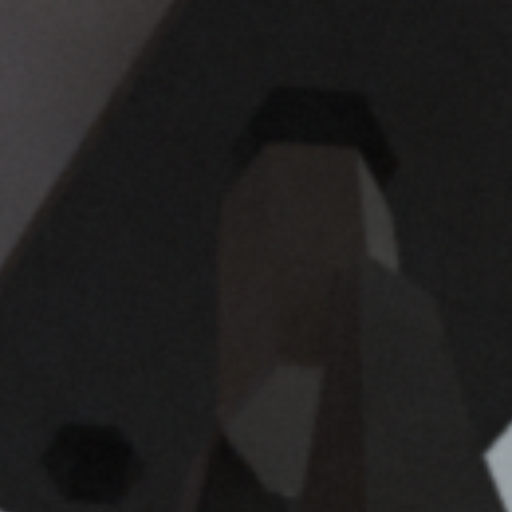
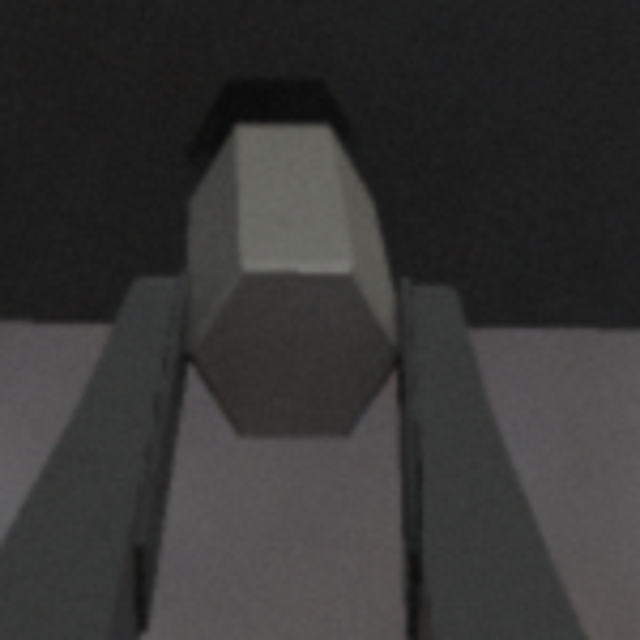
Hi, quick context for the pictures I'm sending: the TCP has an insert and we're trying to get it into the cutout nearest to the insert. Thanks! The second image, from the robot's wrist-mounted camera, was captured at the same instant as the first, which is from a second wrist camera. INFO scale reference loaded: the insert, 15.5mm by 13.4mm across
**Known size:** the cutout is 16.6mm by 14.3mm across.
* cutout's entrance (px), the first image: (313, 159)
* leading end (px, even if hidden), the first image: (305, 206)
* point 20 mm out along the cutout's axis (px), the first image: (306, 254)
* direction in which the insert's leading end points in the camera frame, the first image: [-0.05, -0.61, 0.79]
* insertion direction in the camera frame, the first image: [0.02, -0.50, 0.87]
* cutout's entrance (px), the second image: (276, 153)
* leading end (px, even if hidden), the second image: (281, 200)
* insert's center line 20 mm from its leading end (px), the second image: (289, 289)
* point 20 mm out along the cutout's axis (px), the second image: (266, 261)
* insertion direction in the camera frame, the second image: [0.02, -0.50, 0.87]
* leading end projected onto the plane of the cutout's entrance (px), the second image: (285, 153)
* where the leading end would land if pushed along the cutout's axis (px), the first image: (309, 165)
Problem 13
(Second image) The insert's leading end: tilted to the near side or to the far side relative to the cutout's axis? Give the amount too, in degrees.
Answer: far side, 8°
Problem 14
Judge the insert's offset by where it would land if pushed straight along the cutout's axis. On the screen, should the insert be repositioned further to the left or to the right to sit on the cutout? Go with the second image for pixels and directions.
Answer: It should be repositioned further to the left.
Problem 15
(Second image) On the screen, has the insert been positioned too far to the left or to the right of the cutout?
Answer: It has been positioned too far to the right.
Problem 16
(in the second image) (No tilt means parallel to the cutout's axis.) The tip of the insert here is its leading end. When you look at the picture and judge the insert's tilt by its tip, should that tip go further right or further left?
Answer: The tip should go further right.
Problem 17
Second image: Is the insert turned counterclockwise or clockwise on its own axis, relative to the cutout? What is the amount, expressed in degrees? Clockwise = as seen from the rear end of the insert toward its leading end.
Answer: clockwise, 1°
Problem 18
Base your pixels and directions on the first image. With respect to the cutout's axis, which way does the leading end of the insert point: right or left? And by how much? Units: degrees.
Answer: left, 4°
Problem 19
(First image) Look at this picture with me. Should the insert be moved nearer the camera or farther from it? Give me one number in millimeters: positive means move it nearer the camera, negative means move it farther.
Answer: +1 mm
